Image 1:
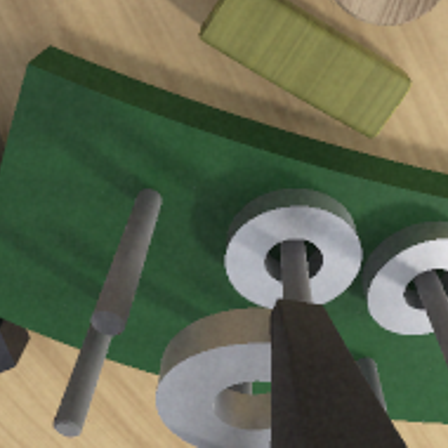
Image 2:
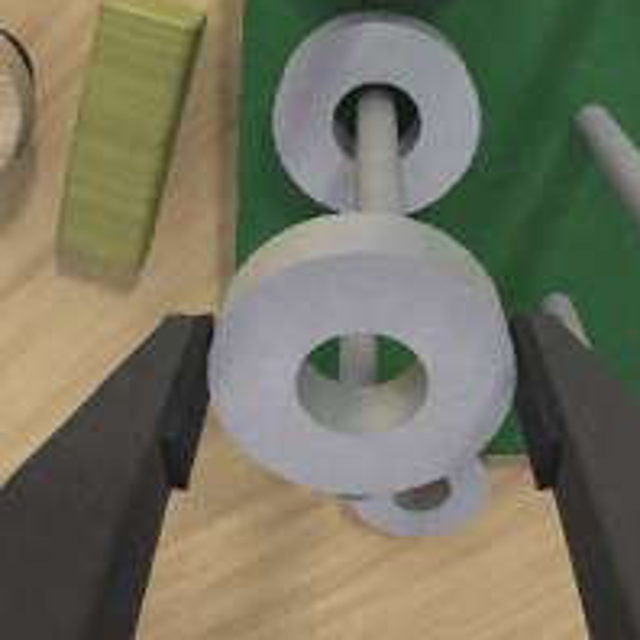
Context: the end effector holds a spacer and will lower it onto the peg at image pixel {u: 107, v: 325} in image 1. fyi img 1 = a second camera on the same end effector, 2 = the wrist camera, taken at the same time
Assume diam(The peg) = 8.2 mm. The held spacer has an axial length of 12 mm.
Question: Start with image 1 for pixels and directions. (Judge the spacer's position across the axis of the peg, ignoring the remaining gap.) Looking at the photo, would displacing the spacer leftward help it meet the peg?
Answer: Yes
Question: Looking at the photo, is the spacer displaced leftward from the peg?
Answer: No
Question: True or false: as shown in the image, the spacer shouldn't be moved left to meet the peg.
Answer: False
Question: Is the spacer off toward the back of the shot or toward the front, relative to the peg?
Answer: Toward the back
